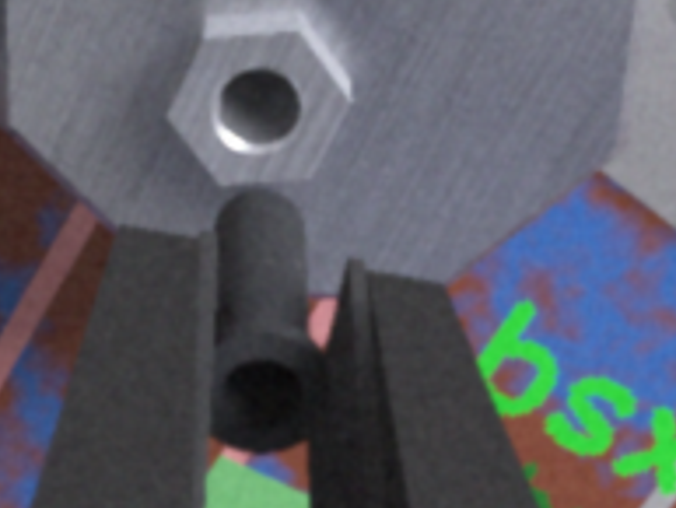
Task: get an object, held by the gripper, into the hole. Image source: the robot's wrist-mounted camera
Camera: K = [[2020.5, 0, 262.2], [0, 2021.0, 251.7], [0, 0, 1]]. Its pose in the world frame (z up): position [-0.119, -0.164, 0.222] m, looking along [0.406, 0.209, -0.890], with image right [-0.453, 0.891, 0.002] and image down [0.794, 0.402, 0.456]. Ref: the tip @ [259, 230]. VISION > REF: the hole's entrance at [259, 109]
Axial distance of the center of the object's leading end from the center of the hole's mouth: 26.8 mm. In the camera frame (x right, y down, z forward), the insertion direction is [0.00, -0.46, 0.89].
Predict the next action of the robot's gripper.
It's lined up and straight, so push it straight in.
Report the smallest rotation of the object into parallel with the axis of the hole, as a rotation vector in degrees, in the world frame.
[0, 0, 0]
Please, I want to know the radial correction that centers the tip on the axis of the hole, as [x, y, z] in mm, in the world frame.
[0.0, 0.0, 0.0]
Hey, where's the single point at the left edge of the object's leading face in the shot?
[214, 230]
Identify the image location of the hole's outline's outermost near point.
[258, 70]
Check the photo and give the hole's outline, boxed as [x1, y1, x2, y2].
[217, 70, 300, 147]
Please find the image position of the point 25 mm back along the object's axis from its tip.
[260, 377]
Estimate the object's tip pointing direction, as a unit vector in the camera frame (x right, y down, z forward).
[-0.01, -0.46, 0.89]
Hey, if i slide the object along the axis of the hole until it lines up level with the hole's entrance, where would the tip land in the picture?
[259, 109]
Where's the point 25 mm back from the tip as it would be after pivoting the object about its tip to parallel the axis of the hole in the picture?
[259, 376]
